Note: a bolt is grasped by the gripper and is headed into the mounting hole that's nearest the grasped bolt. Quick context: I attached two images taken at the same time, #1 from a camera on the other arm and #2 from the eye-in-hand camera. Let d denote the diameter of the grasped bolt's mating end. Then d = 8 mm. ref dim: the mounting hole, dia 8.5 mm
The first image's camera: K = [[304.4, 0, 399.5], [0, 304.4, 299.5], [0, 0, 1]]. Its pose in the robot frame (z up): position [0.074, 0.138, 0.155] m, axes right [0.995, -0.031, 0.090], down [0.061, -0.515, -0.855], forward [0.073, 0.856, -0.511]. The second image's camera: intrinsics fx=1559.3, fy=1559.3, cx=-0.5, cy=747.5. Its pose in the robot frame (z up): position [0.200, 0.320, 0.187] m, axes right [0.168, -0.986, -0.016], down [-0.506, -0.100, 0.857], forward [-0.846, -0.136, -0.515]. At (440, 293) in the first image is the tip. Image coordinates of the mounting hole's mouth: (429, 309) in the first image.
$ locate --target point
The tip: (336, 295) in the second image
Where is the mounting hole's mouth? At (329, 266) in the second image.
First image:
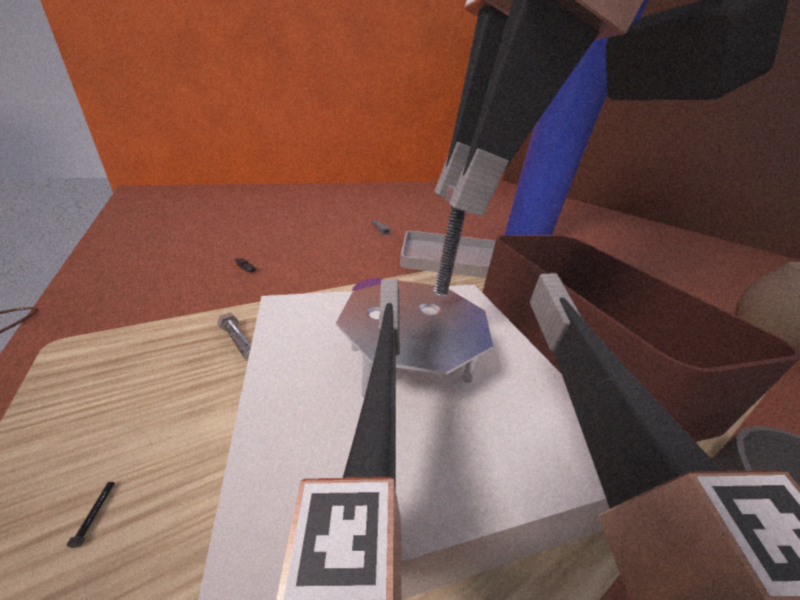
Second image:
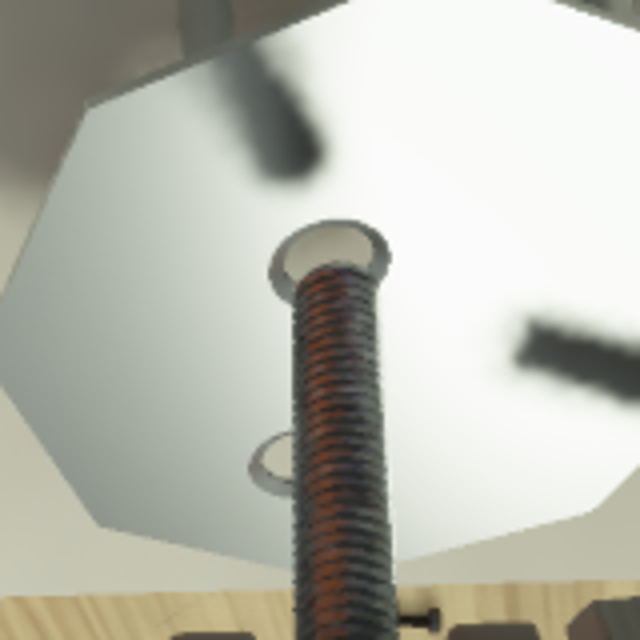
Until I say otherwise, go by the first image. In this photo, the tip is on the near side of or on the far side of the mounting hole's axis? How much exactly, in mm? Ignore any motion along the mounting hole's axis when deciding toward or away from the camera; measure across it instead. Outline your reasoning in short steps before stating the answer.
The first image: tip at (440, 293), mounting hole at (429, 309)
The second image: tip at (336, 295), mounting hole at (329, 266)
Let g be the gap along the axis, d the offset away from the first image's camera, and s the offset to the right in the first image
s ≈ 4.0 mm
In the first image it looks 9.2 mm out along the axis: 0.85 g + 0.53 d - 0.01 s = 9.2
In the second image it looks 2.6 mm out along the axis: 0.68 g - 0.45 d - 0.58 s = 2.6
Solving: g = 9.1 mm, d = 2.8 mm
So: far side, 2.8 mm

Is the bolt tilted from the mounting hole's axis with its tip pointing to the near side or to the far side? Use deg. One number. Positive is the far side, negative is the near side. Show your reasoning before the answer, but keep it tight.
If it were straight, the bolt would be seen about 62° from end-on
It's seen about 68° from end-on
Its rear end leans 68 - 62 = 6° to the far side, so its tip points to the near side
So: -6

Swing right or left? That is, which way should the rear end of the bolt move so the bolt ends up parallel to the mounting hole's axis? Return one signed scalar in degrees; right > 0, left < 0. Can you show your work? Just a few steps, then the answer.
Tip at (440, 293)
30 mm back along its center line: (452, 236)
If it were straight, that would be at (450, 238)
The difference has a component of 2.1 px right
At about 2.11 px/mm, that's 2.1 / 2.11 = 1.0 mm
Its rear end leans asin(1.0 / 30) = 2° that way, so its tip points left
So: -2
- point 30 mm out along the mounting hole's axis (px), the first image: (438, 256)
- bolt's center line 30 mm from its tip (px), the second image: (343, 540)
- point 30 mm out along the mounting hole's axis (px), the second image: (361, 510)
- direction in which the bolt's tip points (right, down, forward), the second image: [0.11, -0.81, 0.57]
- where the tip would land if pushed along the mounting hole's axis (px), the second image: (327, 226)
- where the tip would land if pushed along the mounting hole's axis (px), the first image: (437, 307)

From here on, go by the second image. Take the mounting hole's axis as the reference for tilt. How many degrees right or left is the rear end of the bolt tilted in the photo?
4° left.

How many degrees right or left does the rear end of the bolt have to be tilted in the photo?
4° right.
